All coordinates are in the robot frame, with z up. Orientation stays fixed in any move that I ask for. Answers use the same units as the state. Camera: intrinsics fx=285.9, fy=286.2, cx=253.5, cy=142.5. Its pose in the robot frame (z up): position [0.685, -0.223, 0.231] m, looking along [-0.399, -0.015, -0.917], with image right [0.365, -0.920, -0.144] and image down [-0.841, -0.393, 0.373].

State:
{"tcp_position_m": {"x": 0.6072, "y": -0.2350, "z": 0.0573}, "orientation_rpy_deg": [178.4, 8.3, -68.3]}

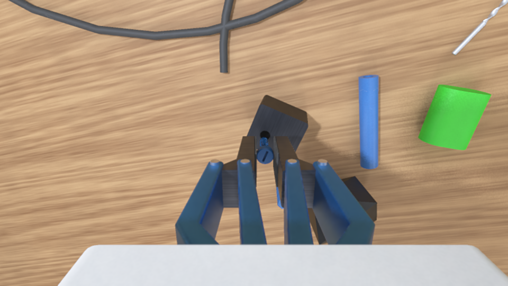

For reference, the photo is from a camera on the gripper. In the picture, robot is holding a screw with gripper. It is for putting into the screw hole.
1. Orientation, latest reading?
[178.4, 8.3, -68.3]

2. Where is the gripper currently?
{"x": 0.6072, "y": -0.2350, "z": 0.0573}

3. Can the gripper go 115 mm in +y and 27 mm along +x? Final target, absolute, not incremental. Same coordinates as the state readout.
{"x": 0.6342, "y": -0.1200, "z": 0.0573}

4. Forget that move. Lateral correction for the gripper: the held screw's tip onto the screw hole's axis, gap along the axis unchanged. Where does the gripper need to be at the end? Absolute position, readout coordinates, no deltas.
{"x": 0.6103, "y": -0.2344, "z": 0.0573}
